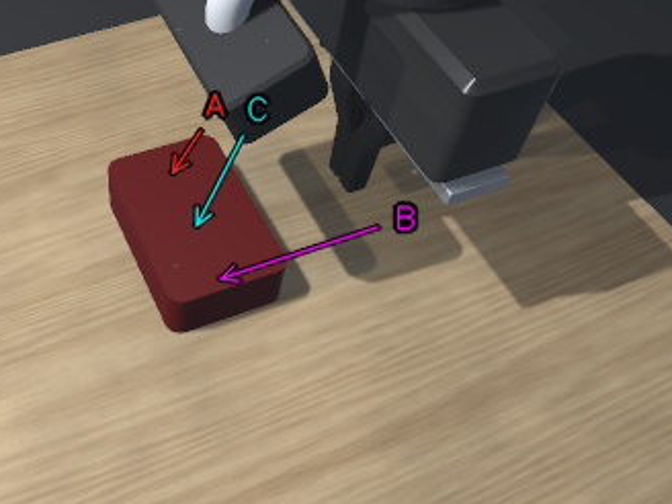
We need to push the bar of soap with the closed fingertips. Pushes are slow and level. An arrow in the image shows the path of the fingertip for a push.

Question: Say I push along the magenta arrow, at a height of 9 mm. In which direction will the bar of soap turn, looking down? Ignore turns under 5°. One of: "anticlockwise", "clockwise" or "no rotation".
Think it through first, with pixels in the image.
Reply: The push goes from (377, 227) to (221, 278).
In the image, it goes mostly left.
The center of mass is at (192, 229).
The push's line passes below the center of mass.
Pushing left, below the center of mass, turns it clockwise.
Answer: clockwise
